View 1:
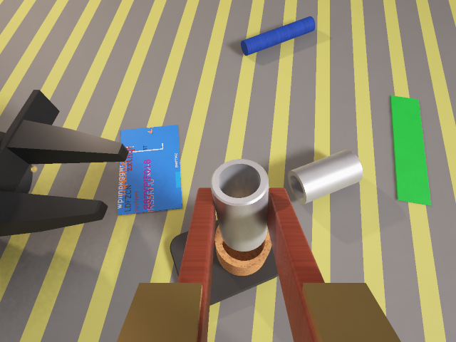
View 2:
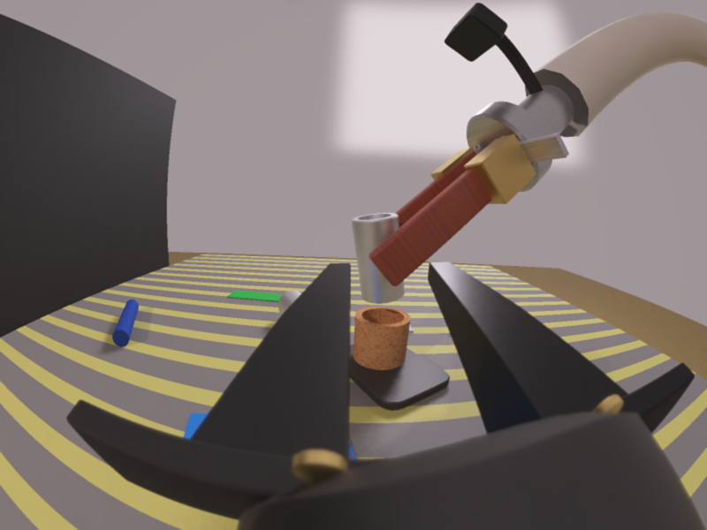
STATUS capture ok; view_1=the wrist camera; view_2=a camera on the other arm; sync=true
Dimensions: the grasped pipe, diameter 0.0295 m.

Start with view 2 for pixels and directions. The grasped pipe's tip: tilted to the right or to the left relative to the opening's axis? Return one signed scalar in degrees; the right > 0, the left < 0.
9
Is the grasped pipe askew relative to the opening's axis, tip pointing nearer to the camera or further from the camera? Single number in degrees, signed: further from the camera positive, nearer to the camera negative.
8
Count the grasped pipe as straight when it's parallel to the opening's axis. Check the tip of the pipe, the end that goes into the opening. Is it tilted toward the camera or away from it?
Away from it
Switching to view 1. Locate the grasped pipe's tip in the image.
[243, 229]
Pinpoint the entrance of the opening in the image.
[243, 238]
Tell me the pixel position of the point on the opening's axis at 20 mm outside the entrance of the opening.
[244, 229]
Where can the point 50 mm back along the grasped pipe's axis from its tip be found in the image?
[239, 183]
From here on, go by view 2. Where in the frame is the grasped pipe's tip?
[383, 294]
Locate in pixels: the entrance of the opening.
[382, 315]
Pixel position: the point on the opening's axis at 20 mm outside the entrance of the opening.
[385, 288]
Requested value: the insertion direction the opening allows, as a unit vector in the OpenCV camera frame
[-0.04, 0.98, 0.20]
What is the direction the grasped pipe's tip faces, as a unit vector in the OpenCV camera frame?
[0.13, 0.94, 0.30]
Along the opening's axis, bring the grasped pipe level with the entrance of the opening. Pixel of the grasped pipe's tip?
[381, 316]
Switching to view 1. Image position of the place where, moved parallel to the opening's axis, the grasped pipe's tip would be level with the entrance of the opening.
[242, 236]
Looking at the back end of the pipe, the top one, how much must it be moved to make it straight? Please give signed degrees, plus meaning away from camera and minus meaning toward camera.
-10°
